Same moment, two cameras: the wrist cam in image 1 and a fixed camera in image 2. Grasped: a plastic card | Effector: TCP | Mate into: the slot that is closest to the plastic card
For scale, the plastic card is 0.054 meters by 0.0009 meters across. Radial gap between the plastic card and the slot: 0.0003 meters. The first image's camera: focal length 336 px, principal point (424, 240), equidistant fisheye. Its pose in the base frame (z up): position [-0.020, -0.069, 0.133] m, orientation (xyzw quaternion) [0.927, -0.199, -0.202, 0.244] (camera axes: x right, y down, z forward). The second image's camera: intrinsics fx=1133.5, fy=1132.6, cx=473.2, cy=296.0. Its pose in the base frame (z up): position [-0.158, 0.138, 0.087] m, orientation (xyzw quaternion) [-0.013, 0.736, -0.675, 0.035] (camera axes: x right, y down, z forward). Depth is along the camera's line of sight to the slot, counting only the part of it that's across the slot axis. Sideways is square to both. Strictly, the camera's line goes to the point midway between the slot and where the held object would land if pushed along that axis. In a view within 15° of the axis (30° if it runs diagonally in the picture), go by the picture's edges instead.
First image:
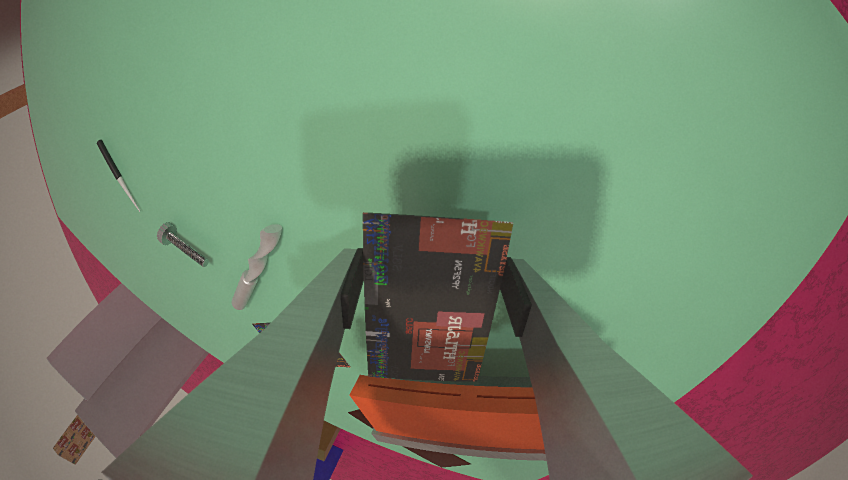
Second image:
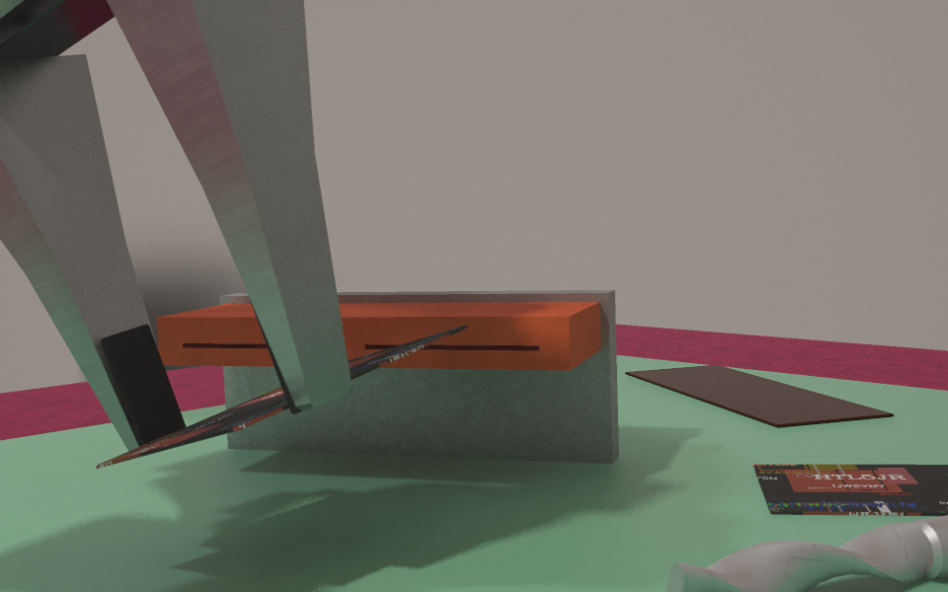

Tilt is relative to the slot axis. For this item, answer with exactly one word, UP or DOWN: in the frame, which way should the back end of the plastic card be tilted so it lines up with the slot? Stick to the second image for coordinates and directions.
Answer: UP
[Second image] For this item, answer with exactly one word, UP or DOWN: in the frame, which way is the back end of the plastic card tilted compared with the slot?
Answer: DOWN
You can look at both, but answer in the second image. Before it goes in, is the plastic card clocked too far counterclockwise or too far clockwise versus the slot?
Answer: counterclockwise
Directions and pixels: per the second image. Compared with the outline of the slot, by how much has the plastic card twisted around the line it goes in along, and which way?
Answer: Anticlockwise, 16.9°.
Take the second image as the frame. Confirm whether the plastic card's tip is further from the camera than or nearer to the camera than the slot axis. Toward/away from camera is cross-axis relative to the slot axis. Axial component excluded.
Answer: further
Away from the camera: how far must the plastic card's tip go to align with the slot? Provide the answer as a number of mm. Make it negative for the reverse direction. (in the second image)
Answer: -10
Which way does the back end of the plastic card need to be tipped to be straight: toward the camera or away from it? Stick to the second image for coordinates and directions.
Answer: The back end needs to be tipped toward the camera.
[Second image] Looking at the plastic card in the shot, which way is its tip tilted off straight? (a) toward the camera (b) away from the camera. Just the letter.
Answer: a
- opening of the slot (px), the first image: (411, 390)
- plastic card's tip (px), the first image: (422, 379)
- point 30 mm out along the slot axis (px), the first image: (394, 356)
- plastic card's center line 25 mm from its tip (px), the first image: (426, 344)
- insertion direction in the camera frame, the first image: [0.25, 0.84, 0.47]
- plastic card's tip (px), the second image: (396, 347)
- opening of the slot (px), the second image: (449, 347)
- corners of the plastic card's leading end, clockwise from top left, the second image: (334, 364), (463, 325), (464, 328), (335, 367)
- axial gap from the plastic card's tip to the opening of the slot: 15 mm
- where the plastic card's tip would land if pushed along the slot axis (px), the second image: (414, 340)
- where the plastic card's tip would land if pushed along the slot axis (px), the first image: (430, 395)
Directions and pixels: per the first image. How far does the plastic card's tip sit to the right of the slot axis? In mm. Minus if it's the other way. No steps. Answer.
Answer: 8
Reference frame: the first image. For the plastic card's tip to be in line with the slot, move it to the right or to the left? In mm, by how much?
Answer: 8 mm left
